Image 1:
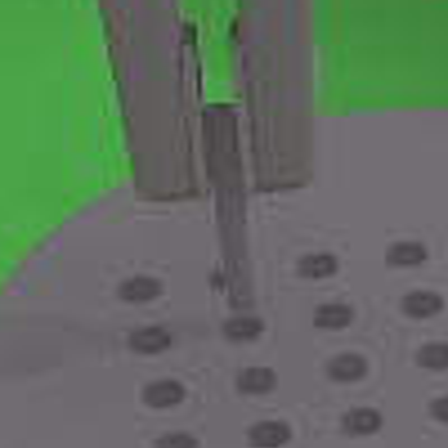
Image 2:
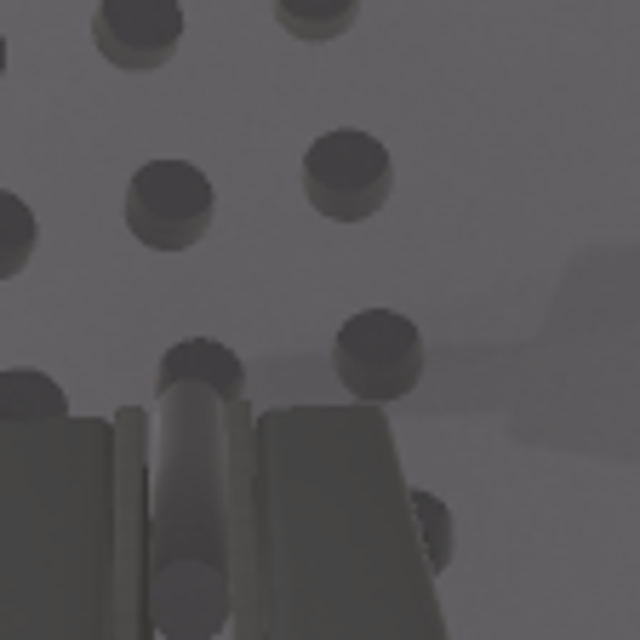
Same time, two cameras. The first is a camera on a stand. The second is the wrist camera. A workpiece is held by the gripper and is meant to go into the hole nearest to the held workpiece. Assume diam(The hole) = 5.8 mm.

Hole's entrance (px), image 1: (241, 328)
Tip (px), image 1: (243, 303)
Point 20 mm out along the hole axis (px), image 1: (232, 194)
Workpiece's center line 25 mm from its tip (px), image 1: (222, 133)
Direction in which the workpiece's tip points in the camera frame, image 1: [0.07, 0.85, 0.53]
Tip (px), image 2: (190, 413)
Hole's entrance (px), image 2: (200, 384)
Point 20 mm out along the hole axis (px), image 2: (183, 496)
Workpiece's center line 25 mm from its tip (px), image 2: (189, 576)
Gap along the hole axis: 3 mm
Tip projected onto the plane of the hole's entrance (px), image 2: (192, 397)
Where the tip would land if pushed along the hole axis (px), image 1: (245, 324)

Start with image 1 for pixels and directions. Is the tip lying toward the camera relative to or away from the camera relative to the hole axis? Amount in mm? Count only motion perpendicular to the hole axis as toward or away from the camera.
Away, 1 mm

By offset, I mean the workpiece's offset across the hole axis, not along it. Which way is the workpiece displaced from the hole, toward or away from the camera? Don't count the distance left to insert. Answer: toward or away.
away

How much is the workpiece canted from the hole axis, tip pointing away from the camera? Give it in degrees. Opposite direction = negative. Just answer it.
-1

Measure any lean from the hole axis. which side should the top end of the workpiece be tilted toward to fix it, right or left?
right

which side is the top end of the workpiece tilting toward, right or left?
left

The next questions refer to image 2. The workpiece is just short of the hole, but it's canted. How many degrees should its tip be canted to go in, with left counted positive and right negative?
-3°
